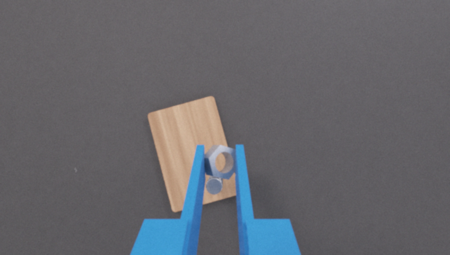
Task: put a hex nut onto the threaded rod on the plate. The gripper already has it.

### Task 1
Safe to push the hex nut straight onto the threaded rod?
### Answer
Not yet. Tilt the hex nut's rear end 30° left, pivoting on its leading end. Move the hex nut 1.9 mm left and 15.4 mm down in the image. Then guide it straight on.
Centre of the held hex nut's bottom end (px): [216, 161]
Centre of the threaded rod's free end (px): [214, 186]
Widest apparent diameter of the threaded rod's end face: 17 px
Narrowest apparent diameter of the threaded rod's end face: 16 px
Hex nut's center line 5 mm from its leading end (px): [221, 162]
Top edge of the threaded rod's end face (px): [214, 178]
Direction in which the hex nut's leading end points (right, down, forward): [-0.50, 0.08, 0.86]
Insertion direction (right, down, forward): [0.00, 0.06, 1.00]
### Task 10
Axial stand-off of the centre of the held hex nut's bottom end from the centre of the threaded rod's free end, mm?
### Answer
Hard to tell when looking along the axis: about 1 to 18 mm. A look from the side would help.
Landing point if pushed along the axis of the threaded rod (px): [217, 160]
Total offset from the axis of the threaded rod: 15.5 mm
